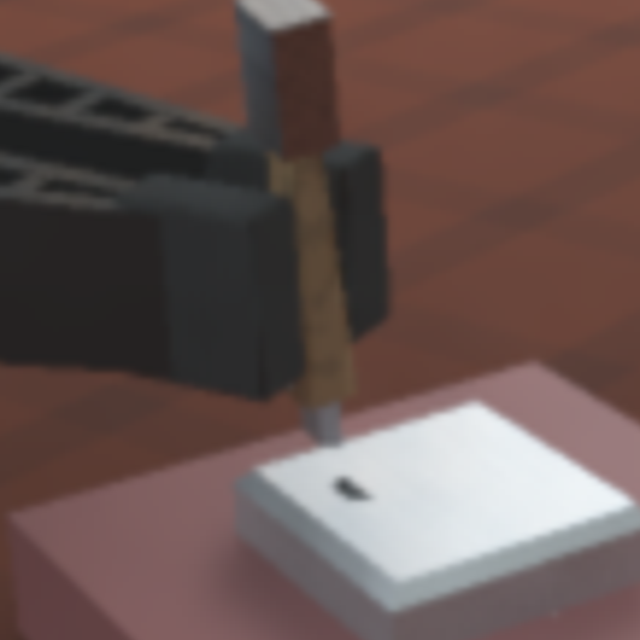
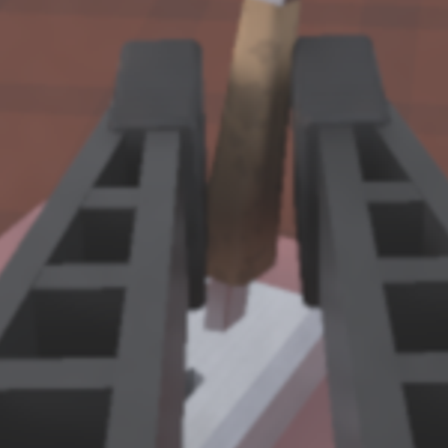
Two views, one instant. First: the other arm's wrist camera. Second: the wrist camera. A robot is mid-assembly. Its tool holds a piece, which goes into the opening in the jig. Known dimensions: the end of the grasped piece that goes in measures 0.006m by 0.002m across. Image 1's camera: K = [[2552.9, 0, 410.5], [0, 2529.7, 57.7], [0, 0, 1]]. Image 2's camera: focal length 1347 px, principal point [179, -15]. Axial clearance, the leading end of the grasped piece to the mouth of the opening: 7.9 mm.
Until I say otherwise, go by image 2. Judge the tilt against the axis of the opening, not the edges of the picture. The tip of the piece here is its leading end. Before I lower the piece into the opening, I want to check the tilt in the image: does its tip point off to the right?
No
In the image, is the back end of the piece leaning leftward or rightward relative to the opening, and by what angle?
Rightward, 9°
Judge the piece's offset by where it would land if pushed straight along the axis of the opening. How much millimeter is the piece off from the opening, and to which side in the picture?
4.4 mm to the right
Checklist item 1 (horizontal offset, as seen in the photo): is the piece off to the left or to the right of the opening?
Right
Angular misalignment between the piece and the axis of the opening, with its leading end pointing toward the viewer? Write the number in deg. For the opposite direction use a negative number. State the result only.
4
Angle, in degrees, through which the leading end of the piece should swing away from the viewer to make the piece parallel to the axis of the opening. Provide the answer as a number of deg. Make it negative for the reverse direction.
4
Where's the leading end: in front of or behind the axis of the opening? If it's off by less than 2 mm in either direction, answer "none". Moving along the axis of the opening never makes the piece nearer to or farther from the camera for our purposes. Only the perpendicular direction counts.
none
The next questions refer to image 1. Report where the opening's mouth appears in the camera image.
[349, 490]
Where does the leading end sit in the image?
[320, 435]
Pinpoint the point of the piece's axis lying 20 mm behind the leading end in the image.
[304, 262]
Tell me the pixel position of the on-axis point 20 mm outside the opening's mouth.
[338, 305]
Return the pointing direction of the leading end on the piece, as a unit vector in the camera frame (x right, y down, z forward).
[0.06, 0.89, 0.46]
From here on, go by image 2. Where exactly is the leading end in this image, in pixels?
[226, 320]
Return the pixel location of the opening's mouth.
[184, 388]
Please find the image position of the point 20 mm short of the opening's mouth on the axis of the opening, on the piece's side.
[175, 212]
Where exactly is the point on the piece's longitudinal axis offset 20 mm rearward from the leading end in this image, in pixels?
[254, 128]
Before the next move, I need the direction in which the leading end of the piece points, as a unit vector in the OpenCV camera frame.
[-0.11, 0.95, 0.30]
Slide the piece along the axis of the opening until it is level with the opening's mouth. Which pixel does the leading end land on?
[229, 388]
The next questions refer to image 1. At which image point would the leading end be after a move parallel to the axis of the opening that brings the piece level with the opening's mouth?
[325, 508]
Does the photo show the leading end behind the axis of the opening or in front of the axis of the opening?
In front
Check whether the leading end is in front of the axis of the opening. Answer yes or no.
Yes
